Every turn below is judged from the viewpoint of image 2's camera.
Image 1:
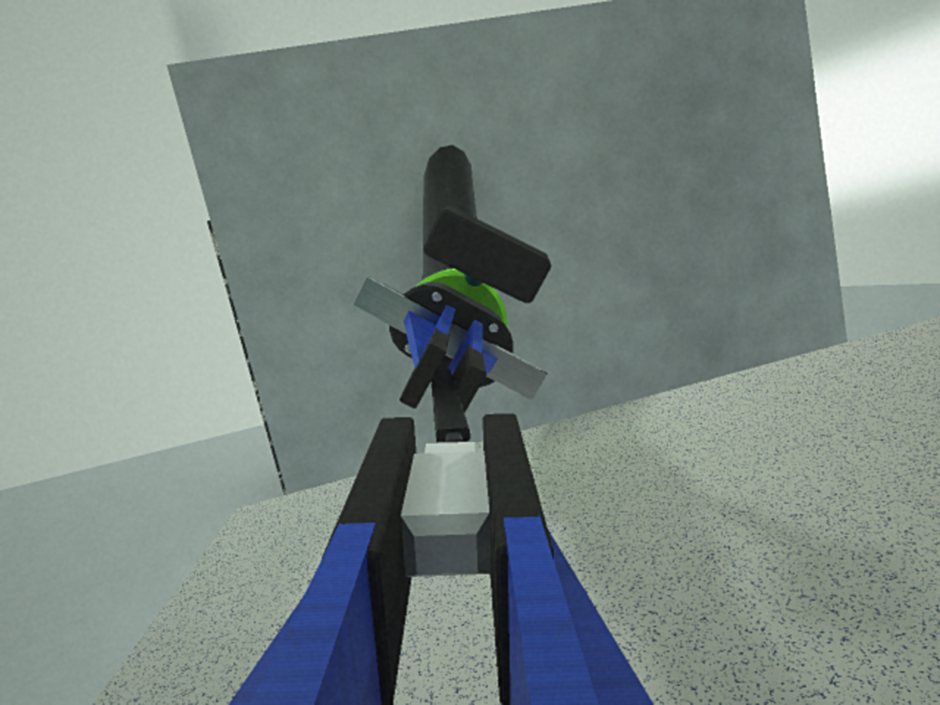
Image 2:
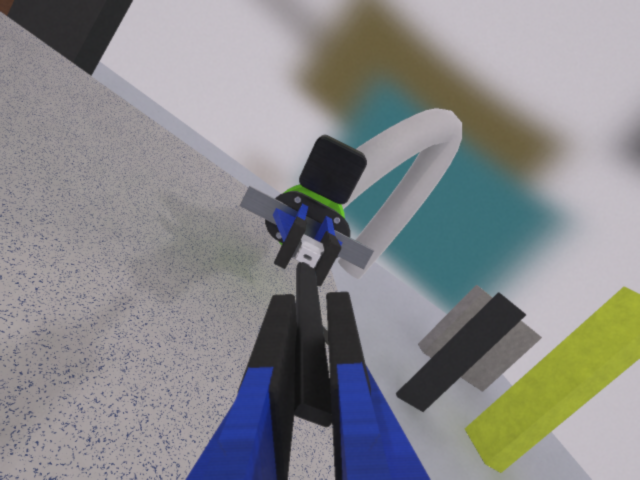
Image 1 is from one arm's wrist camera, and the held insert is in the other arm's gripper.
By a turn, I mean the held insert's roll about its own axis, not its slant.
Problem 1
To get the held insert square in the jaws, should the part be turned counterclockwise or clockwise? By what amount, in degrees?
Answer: counterclockwise, 31°
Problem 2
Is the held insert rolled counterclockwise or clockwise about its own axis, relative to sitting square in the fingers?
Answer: clockwise
